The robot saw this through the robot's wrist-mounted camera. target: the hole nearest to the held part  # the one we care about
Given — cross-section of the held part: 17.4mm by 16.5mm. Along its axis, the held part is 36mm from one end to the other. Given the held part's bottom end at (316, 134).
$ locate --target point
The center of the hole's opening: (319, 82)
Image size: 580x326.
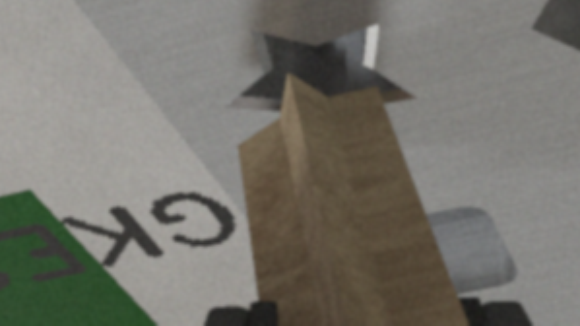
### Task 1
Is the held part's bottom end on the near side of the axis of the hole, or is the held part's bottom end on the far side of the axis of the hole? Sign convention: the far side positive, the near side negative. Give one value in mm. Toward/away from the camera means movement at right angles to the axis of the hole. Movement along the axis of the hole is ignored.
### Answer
4

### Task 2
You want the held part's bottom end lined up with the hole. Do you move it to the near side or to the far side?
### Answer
near side

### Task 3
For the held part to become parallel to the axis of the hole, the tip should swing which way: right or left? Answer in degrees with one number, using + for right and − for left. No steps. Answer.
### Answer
8.5

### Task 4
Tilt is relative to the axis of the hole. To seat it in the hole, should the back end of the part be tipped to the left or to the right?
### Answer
left

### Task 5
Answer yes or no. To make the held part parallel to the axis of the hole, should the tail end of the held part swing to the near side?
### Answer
no

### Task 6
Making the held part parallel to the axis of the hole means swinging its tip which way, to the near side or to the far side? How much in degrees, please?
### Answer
near side, 19.4°

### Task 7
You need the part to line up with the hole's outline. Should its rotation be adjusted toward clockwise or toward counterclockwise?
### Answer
It should be adjusted toward counterclockwise.

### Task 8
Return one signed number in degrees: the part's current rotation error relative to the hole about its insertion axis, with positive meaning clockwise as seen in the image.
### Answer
20.4
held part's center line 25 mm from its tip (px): (358, 299)
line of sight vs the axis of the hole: 52.6°
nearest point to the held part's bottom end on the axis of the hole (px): (319, 114)
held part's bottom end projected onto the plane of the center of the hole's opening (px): (315, 102)
